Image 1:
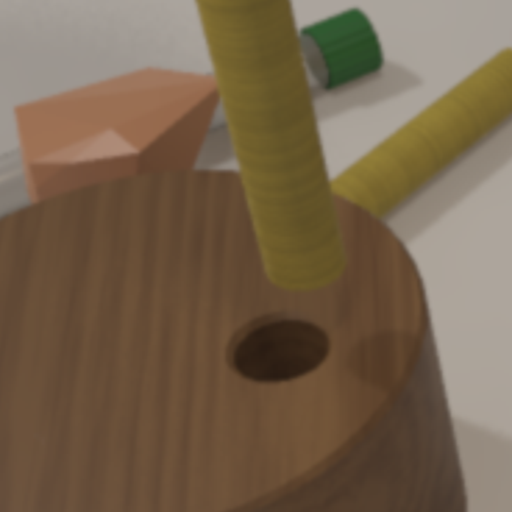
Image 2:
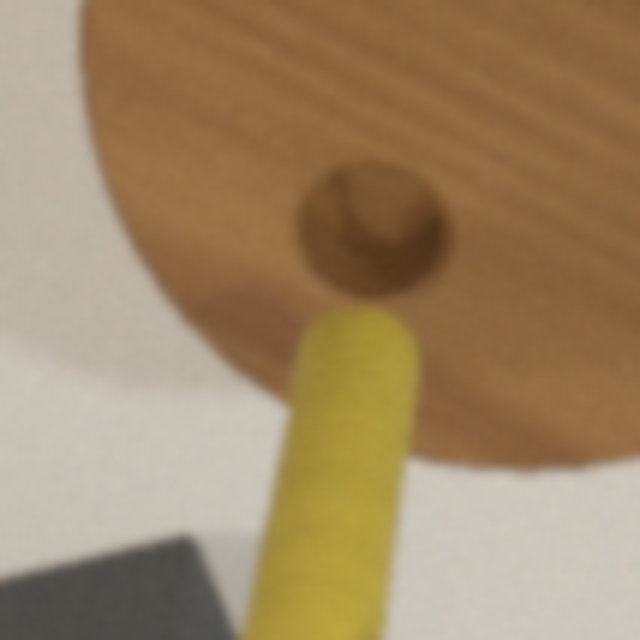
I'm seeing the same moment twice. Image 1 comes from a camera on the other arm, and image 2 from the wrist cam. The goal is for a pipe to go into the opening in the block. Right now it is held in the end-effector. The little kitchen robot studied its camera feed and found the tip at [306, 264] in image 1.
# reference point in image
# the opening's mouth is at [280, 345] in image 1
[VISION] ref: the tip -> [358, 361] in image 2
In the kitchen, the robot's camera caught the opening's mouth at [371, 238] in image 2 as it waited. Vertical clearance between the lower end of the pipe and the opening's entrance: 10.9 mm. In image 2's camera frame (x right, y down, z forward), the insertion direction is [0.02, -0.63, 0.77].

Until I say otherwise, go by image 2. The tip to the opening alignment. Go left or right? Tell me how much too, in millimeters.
right, 0.5 mm
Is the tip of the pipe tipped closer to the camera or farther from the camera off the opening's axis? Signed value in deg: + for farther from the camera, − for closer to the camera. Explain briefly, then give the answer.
If it were straight, the pipe would be seen about 29° from end-on
It's seen about 30° from end-on
Its tail end leans 30 - 29 = 1° farther from the camera, so its tip points closer to the camera
Answer: -1
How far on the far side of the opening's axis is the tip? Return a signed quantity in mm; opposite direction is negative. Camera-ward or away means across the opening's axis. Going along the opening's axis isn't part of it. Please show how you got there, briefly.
Image 2: tip at [358, 361], opening at [371, 238]
Image 1: tip at [306, 264], opening at [280, 345]
Let g be the gap along the axis, d the offset away from image 2's camera, and s the offset to the right in image 2
s ≈ -0.5 mm
In image 2 it looks 10.3 mm out along the axis: 0.44 g + 0.9 d = 10.3
In image 1 it looks 9.2 mm out along the axis: 0.78 g + 0.16 d + 0.6 s = 9.2
Solving: g = 10.9 mm, d = 6.1 mm
Answer: +6.1
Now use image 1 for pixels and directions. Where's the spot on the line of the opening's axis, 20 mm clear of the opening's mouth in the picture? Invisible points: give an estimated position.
[244, 222]
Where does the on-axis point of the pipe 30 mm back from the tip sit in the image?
[258, 64]
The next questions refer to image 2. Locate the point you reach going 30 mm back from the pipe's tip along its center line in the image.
[326, 558]
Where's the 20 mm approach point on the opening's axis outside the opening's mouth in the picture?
[365, 350]
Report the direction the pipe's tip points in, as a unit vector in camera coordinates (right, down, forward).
[0.08, -0.63, 0.77]
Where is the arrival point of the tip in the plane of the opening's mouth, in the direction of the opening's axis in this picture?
[362, 300]
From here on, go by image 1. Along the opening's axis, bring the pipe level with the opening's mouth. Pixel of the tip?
[323, 329]
